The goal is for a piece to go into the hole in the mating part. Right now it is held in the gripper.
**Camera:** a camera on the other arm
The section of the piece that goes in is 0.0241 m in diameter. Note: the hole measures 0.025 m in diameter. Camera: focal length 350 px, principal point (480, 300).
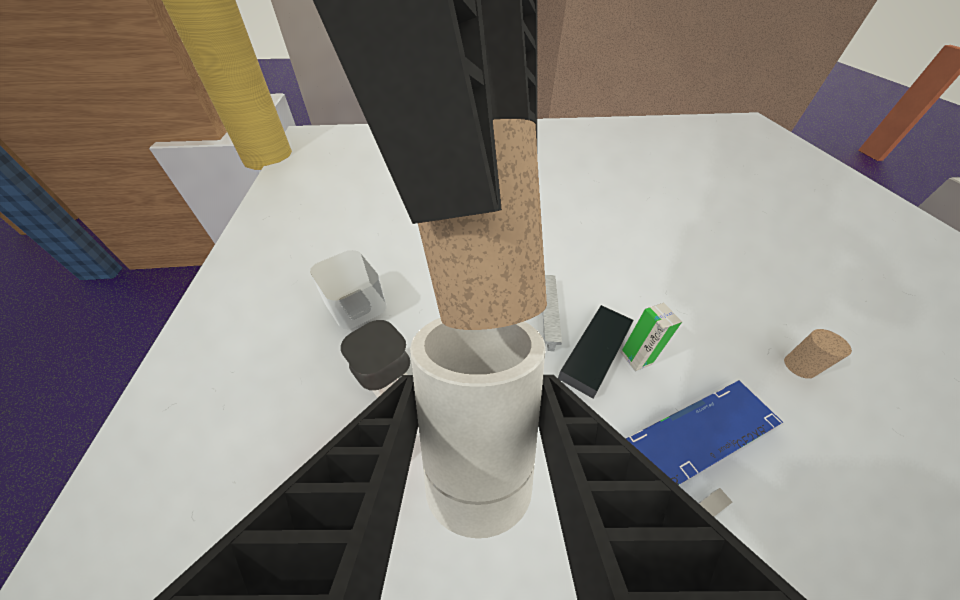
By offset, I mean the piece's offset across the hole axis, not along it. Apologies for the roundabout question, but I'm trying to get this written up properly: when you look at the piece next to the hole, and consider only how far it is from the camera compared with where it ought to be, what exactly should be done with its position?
Move it farther from the camera
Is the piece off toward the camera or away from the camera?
toward the camera
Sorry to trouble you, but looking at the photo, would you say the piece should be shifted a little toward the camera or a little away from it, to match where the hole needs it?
away
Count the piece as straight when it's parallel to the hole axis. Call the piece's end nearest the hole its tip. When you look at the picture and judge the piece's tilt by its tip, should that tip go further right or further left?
The tip should go further left.
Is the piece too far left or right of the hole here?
right
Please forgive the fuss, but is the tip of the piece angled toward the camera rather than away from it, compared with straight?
Yes
